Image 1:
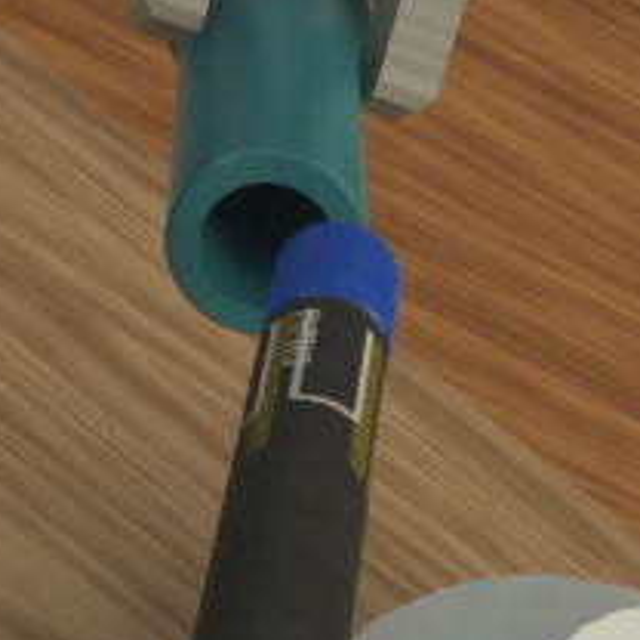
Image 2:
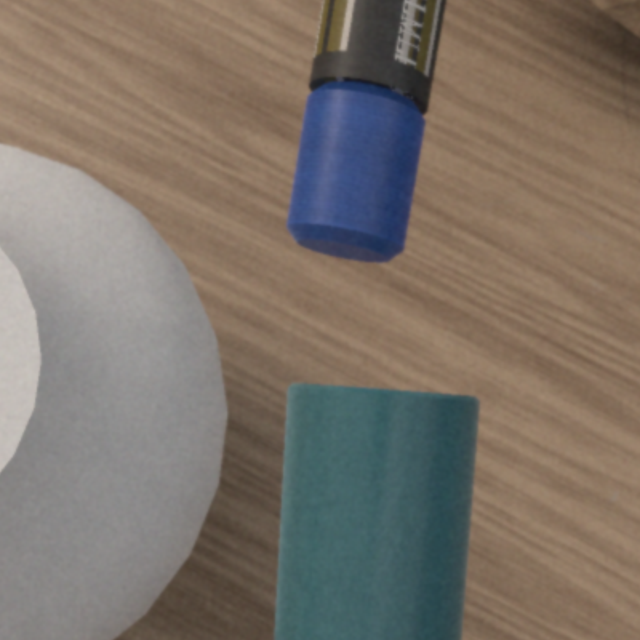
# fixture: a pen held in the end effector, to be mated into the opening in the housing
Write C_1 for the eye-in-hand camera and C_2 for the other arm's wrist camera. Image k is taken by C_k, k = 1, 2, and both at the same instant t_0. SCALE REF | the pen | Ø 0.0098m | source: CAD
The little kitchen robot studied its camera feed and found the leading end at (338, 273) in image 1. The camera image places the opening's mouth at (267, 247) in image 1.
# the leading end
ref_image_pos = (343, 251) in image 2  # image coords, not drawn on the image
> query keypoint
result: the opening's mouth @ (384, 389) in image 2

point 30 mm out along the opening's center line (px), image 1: (266, 448)
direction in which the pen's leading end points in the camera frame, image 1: [0.08, -0.68, 0.73]
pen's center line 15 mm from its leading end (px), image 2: (374, 64)
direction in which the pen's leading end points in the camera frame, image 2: [-0.17, 0.98, 0.10]
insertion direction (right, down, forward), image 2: [-0.07, 0.99, 0.14]
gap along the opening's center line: 10.9 mm
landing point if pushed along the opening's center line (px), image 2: (335, 385)
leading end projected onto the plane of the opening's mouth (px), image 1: (335, 207)

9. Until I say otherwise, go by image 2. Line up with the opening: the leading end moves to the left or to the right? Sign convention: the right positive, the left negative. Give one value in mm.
4.2

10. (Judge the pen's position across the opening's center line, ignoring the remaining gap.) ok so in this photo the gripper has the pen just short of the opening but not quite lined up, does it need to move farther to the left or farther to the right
farther to the right

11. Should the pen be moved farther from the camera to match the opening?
Yes

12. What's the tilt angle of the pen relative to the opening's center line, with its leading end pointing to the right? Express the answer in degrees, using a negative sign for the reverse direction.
-6

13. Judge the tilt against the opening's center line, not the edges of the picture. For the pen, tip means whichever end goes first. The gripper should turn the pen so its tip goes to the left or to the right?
So the tip goes to the right.

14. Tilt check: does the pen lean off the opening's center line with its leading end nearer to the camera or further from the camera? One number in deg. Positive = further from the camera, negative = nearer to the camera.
-2

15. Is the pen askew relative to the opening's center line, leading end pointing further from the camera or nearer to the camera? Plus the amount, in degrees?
nearer, 2°

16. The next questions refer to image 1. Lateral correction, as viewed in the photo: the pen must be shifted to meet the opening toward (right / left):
Left

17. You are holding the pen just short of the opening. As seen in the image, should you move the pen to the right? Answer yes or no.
No

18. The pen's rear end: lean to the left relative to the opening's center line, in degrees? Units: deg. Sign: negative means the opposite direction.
6

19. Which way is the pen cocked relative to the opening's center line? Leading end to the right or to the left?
right
